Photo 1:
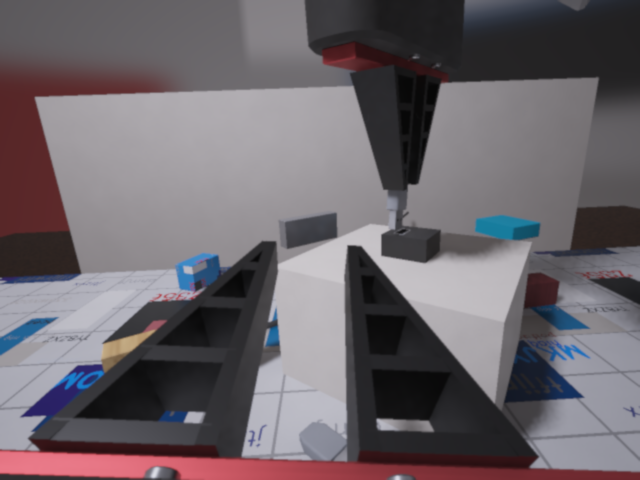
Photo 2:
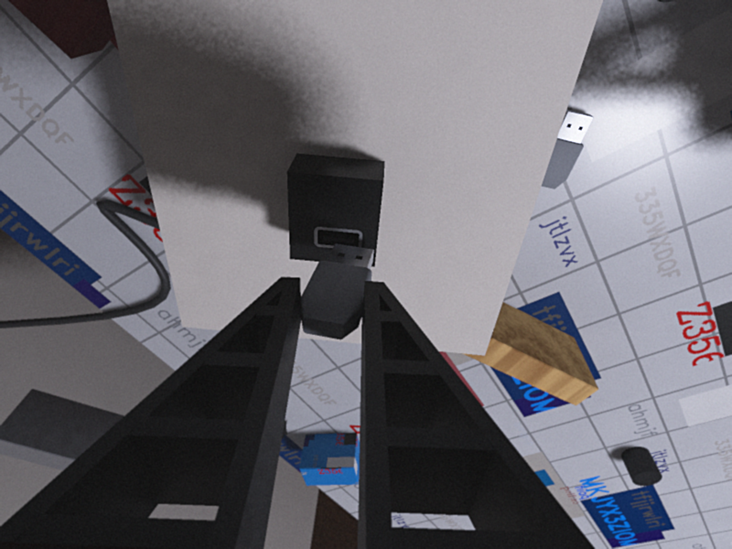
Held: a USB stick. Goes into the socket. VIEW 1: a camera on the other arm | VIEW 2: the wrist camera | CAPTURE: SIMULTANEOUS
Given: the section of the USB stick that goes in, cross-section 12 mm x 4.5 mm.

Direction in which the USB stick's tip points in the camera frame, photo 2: [0.20, -0.56, 0.80]
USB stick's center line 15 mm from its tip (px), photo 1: (396, 204)
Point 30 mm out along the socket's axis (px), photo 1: (403, 184)
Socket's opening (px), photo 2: (338, 238)
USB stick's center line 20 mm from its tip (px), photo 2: (338, 291)
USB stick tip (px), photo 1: (395, 228)
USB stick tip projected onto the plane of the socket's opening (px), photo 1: (395, 232)
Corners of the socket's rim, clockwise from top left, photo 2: (317, 229), (359, 233), (358, 247), (317, 244)
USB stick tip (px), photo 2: (354, 252)
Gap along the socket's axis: 2.9 mm
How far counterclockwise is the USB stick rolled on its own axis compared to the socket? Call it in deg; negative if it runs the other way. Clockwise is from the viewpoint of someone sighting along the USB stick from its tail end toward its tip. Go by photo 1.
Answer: 1
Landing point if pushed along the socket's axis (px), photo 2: (354, 247)
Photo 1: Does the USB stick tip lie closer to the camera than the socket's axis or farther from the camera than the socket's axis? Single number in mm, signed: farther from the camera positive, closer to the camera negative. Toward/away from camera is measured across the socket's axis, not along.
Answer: -3.8
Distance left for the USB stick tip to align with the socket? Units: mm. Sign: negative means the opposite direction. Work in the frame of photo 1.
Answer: -4.4
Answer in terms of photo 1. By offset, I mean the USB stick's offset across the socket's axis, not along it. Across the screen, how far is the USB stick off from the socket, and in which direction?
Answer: 4.4 mm to the left
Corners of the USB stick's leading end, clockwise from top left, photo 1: (388, 229), (395, 227), (402, 228), (394, 229)
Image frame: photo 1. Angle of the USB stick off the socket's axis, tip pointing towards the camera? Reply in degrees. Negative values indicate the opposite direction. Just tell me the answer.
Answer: 7
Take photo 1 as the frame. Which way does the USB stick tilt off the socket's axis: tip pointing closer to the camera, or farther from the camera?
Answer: Closer
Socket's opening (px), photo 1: (402, 231)
